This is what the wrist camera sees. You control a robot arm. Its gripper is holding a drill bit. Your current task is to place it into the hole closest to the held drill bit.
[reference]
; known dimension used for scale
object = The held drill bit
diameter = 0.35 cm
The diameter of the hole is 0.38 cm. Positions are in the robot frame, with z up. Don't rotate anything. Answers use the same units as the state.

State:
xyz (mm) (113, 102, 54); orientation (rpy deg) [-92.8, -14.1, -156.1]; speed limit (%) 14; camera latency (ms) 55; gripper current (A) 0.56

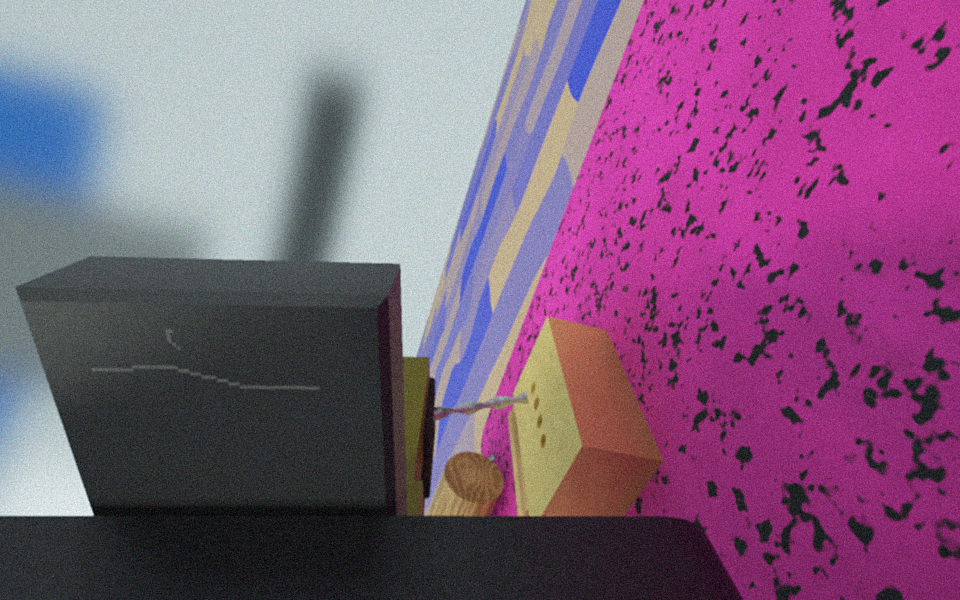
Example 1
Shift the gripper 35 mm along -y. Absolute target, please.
(113, 67, 54)
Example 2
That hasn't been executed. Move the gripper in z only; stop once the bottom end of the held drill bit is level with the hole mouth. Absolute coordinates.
(113, 102, 50)
